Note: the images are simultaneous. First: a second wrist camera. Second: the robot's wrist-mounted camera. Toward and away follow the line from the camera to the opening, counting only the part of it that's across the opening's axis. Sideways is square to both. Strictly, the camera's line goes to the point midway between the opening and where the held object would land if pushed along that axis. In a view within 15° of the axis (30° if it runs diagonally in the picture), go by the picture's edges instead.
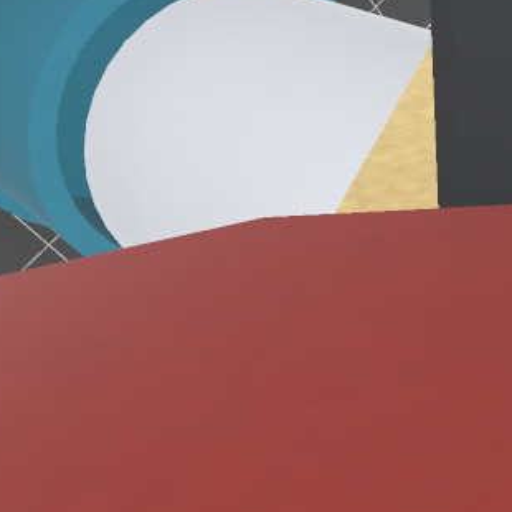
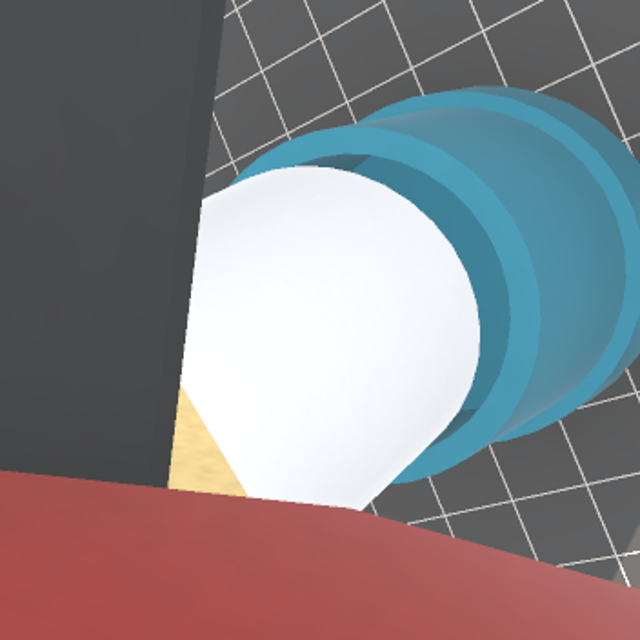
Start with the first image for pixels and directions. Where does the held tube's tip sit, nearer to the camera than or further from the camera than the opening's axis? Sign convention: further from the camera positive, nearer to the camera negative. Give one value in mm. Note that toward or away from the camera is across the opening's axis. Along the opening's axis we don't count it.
0
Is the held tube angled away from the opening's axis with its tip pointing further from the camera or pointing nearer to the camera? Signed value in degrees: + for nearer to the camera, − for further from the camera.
-7
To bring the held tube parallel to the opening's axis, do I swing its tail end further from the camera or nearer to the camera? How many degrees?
Further, 7°
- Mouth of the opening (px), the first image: [211, 119]
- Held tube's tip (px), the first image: [246, 138]
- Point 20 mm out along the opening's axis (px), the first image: [297, 166]
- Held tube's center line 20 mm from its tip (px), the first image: [323, 178]
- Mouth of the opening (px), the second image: [347, 311]
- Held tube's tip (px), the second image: [311, 324]
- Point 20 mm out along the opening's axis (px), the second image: [259, 345]
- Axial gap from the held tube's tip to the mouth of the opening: 9 mm
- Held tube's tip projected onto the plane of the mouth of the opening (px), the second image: [347, 310]
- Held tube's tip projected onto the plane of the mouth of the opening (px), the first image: [211, 119]
